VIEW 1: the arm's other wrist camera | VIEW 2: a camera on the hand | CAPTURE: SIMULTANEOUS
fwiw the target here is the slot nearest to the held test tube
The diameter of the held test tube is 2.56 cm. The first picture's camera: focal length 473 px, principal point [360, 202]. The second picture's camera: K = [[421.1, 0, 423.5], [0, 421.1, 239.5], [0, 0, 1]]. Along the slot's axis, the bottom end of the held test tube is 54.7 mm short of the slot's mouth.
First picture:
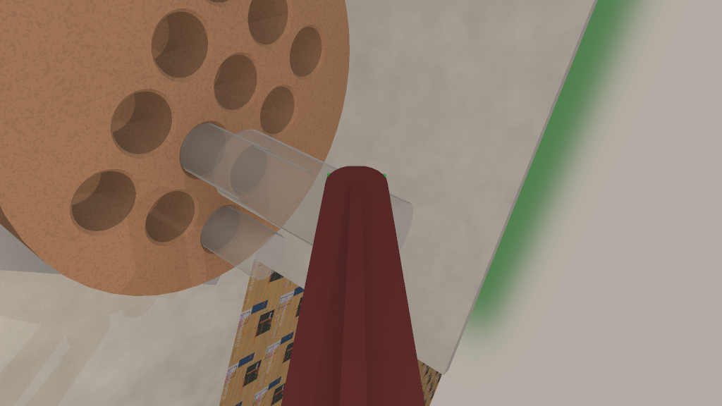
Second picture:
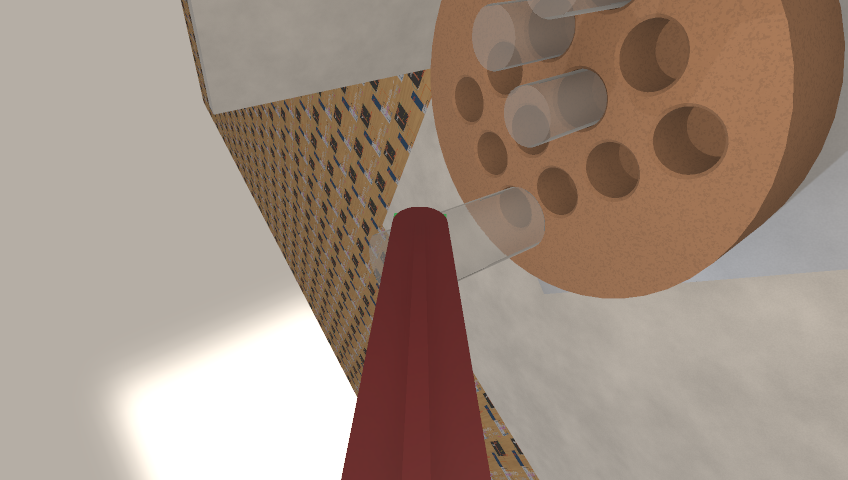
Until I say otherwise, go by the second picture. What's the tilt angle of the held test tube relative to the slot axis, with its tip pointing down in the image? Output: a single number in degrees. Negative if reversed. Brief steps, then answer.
Tip at [521, 217]
30 mm back along its center line: [463, 240]
If it were straight, that would be at [464, 244]
The difference has a component of 4.1 px up in the image
At about 2.72 px/mm, that's 4.1 / 2.72 = 1.5 mm
Its back end leans asin(1.5 / 30) = 3° that way, so its tip points down in the image
Final answer: 3

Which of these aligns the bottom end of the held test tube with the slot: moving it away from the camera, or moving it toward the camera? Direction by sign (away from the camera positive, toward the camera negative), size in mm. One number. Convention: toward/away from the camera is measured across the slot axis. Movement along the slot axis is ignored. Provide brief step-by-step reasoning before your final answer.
The second picture: tip at [521, 217], slot at [609, 171]
The first picture: tip at [239, 162], slot at [145, 124]
Let g be the gap along the axis, d the offset away from the second picture's camera, and s the offset downward in the second picture
s ≈ 1.7 mm
In the second picture it looks 35.7 mm out along the axis: 0.61 g + 0.8 d - 0.01 s = 35.7
In the first picture it looks -3.0 mm across the axis (down is positive): -0.99 d + 0.13 s = -3.0
Solving: g = 54.3 mm, d = 3.3 mm
Final answer: -3.3

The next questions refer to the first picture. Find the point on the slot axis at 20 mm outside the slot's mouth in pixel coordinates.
[177, 140]

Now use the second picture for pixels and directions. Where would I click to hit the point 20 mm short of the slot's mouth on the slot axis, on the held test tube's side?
[581, 184]

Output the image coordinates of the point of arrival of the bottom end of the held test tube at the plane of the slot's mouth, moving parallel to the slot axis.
[605, 177]

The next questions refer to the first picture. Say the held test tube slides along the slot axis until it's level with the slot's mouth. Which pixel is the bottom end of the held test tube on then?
[145, 115]

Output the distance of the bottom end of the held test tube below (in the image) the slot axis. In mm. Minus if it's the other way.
-3.0

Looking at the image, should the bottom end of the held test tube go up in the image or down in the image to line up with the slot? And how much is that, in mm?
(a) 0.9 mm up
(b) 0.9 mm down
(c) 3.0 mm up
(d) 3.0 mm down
d
